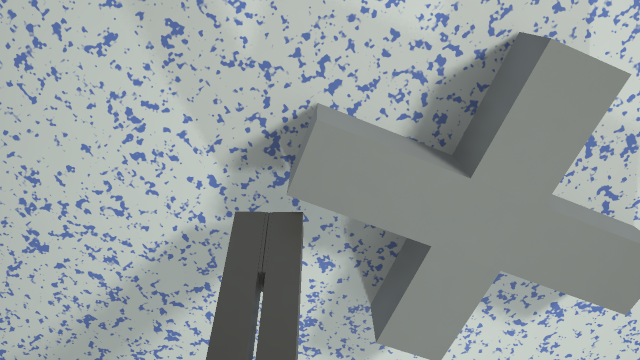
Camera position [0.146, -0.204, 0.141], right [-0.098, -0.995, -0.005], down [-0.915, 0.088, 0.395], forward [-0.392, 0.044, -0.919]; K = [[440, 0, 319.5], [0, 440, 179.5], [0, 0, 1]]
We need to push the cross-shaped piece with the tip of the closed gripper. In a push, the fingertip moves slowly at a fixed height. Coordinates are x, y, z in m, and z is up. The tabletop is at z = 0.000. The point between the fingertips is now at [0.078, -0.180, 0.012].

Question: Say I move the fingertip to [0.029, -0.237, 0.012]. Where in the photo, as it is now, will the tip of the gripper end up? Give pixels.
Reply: [441, 325]

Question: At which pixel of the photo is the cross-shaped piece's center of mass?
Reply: [475, 211]

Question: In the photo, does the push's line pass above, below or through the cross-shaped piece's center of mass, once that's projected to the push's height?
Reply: Below it

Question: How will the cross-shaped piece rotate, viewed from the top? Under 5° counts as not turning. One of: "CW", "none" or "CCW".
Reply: CCW

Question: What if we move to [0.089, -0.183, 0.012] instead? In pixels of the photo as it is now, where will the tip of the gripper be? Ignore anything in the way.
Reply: [274, 191]
